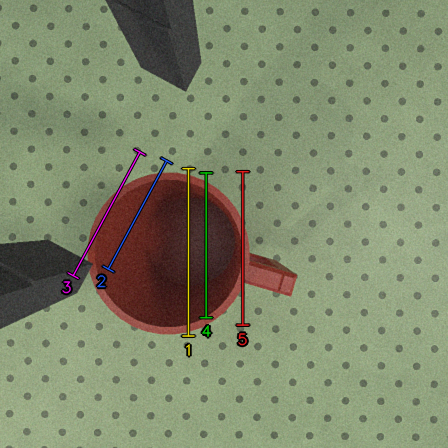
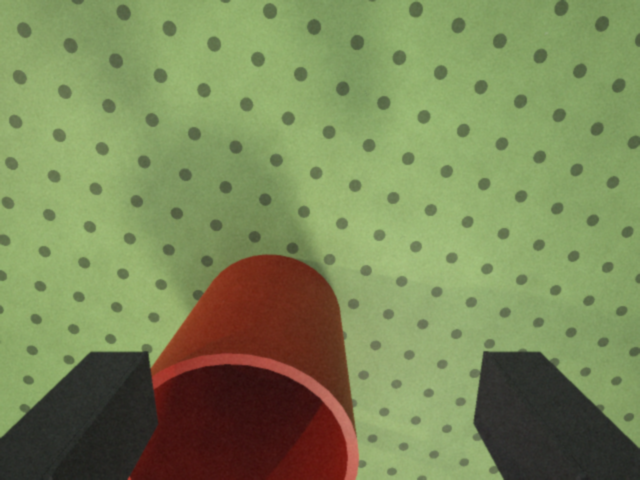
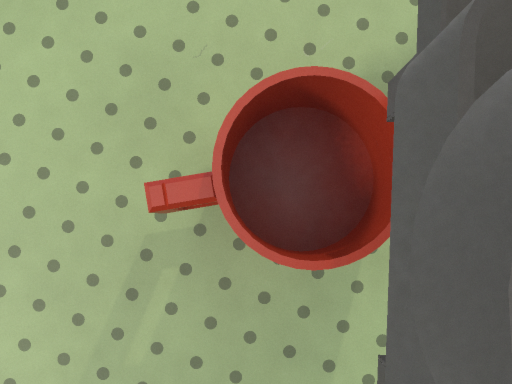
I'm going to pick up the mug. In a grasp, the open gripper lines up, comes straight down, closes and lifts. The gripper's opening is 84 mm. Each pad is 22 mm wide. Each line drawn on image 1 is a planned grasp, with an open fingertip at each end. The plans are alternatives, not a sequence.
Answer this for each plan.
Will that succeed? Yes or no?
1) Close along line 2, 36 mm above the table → No
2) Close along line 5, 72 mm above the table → Yes
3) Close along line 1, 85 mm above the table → Yes
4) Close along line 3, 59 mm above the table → No
